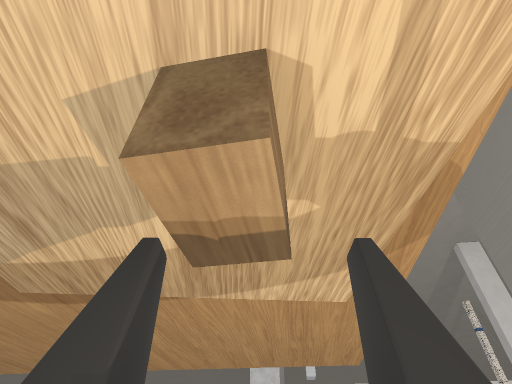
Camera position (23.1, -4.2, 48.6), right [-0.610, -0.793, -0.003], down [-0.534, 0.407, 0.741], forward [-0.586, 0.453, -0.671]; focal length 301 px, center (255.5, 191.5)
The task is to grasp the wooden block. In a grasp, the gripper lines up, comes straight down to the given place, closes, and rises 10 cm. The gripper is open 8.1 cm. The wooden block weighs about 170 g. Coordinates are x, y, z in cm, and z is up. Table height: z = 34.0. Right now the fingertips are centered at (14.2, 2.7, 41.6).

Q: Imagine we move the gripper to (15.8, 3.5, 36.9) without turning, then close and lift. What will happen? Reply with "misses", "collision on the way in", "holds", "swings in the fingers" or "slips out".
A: holds

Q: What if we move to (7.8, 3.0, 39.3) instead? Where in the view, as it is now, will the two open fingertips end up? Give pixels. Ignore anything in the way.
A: (250, 261) and (382, 261)

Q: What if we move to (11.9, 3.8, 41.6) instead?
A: (185, 273) and (349, 274)
